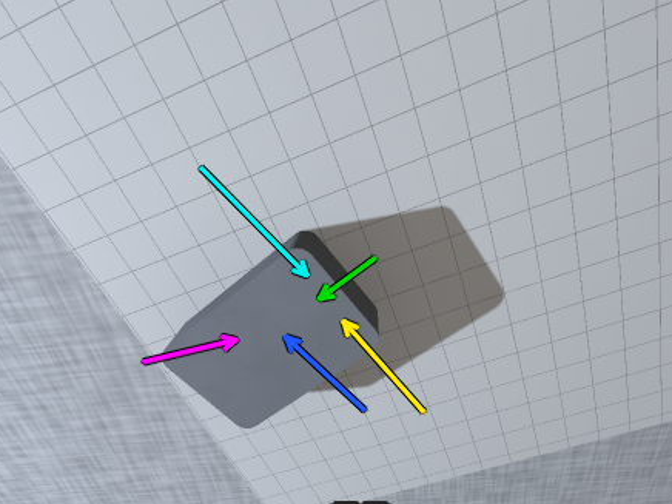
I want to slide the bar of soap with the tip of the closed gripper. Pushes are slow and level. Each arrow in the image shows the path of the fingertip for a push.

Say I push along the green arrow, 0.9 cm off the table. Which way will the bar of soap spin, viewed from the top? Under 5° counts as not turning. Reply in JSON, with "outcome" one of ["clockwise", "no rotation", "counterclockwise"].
{"outcome": "no rotation"}
